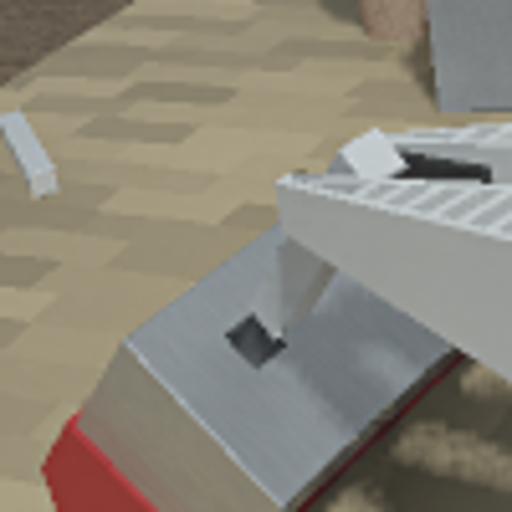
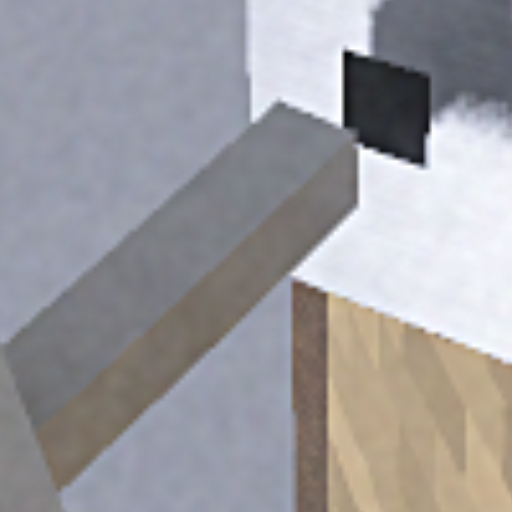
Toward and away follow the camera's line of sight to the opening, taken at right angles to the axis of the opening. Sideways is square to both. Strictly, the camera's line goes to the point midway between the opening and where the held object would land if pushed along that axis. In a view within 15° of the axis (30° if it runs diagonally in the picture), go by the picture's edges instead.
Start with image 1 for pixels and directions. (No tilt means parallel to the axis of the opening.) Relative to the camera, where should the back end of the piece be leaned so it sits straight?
Away from the camera
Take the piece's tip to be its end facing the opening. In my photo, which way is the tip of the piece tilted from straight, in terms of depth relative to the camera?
Away from the camera
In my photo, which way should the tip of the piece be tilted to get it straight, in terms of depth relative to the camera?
Toward the camera
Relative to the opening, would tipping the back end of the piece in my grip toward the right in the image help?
Yes
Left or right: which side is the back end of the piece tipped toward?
Left
